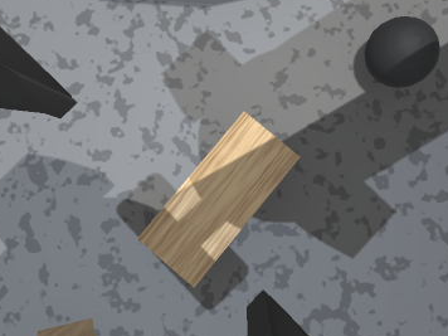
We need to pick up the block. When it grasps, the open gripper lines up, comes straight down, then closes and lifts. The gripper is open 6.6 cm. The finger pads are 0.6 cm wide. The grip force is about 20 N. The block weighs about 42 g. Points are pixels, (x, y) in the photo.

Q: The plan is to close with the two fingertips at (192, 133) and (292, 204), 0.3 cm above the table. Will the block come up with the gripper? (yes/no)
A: yes
